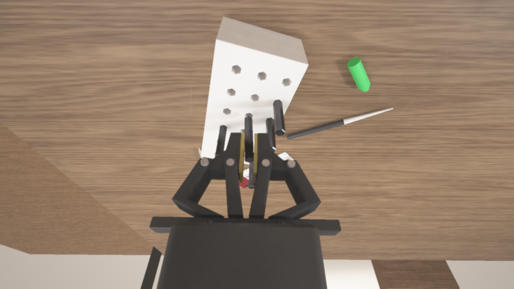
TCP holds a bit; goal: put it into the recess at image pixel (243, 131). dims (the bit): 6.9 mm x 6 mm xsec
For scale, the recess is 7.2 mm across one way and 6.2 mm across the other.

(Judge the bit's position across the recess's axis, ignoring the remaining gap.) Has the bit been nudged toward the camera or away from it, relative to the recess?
Toward it
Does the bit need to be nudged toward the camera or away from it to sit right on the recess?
Away from it
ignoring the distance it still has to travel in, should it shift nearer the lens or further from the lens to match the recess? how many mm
further from the lens, 20.6 mm
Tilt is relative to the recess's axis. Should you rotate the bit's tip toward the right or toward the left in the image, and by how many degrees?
Toward the right, 3.0°
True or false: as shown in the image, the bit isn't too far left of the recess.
True
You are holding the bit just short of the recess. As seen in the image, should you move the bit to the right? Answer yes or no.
No
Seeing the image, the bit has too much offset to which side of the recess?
The right
